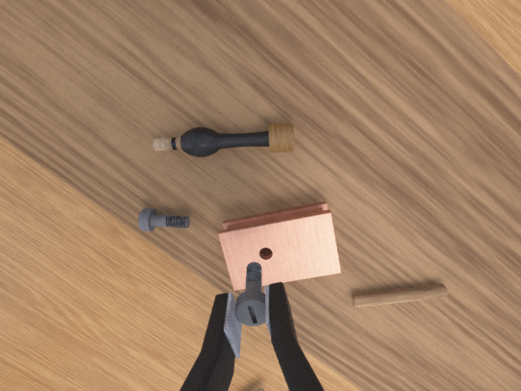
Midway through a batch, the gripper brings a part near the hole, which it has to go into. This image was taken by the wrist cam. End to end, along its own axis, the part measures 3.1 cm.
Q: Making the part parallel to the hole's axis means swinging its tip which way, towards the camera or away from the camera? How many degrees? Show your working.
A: If it were straight, the part would be seen about 30° from end-on
It's seen about 39° from end-on
Its back end leans 39 - 30 = 9° away from the camera, so its tip points towards the camera
So: Away, 9°
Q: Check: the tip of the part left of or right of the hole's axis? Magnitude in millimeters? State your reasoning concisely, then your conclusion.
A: Tip at (254, 267), hole at (265, 253)
Gap along the axis ≈ 29.6 mm
Pushed straight in, it lands at (257, 242)
Its miss has a component of 9.3 px left
Scale that way ≈ 1.61 px/mm
Offset = 9.3 / 1.61 = 5.8 mm
So: Left, 5.8 mm
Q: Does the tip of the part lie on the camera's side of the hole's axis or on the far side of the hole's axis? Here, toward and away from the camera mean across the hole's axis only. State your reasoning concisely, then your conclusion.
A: Tip at (254, 267), hole at (265, 253)
Gap along the axis ≈ 29.6 mm
Pushed straight in, it lands at (257, 242)
Its miss has a component of 9.8 px towards the camera
Scale that way ≈ 1.46 px/mm
Offset = 9.8 / 1.46 = 6.7 mm
So: Camera's side
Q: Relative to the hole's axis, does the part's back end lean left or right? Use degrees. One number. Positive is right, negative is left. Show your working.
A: Tip at (254, 267)
30 mm back along its center line: (252, 313)
If it were straight, that would be at (249, 304)
The difference has a component of 4.6 px right
At about 2.35 px/mm, that's 4.6 / 2.35 = 2.0 mm
Its back end leans asin(2.0 / 30) = 4° that way, so its tip points left
So: +4
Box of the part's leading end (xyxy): [246, 261, 261, 273]
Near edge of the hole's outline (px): (266, 247)
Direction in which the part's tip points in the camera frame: [0.00, -0.43, 0.90]
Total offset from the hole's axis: 8.9 mm
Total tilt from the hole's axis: 10°
